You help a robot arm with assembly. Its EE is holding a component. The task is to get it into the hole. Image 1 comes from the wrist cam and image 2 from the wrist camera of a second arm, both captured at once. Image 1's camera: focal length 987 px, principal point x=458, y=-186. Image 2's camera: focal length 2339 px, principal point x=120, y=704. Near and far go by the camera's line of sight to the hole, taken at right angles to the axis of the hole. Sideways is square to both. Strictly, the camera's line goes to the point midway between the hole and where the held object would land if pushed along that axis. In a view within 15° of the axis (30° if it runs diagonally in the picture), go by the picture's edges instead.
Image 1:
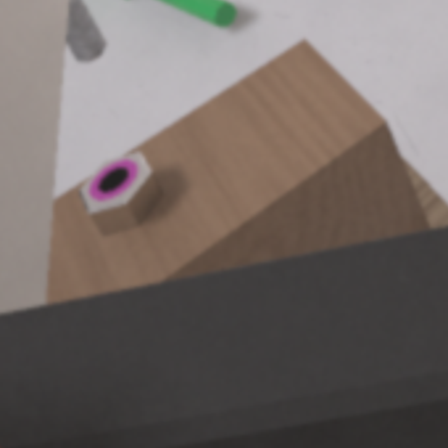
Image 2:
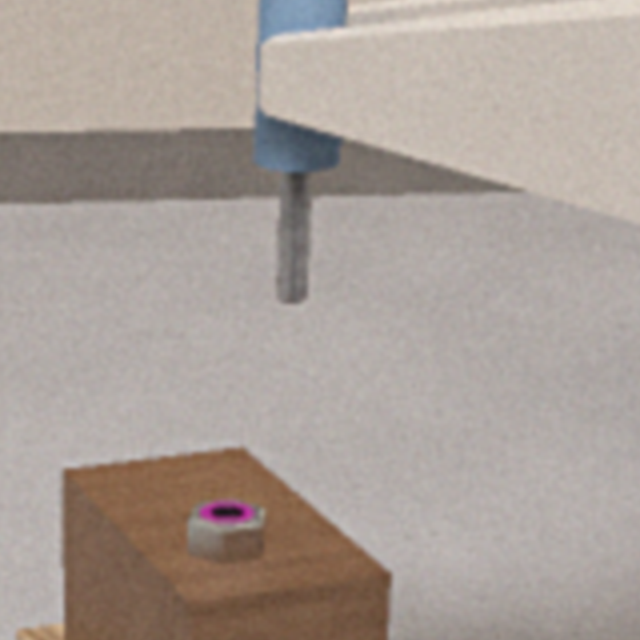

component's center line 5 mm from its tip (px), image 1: x=75, y=23
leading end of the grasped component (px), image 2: x=291, y=301
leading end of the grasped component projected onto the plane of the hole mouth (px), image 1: x=174, y=197
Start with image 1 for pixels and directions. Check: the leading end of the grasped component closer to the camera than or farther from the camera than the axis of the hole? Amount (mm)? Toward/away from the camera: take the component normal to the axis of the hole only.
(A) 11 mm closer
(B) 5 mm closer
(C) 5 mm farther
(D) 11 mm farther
A
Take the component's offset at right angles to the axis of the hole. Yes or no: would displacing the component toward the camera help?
No
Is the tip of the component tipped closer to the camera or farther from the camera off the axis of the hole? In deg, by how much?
0.0 degrees
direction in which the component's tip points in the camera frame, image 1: [0.26, 0.86, 0.45]
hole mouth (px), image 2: x=227, y=512
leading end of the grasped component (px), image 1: x=93, y=54
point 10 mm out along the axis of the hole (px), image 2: x=229, y=440
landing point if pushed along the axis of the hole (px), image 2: x=284, y=487
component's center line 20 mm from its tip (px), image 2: x=297, y=145
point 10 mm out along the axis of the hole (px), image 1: x=83, y=129
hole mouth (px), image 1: x=113, y=179
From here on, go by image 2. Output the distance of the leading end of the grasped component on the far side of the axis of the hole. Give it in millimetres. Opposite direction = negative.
10
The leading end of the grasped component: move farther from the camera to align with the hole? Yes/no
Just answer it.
no
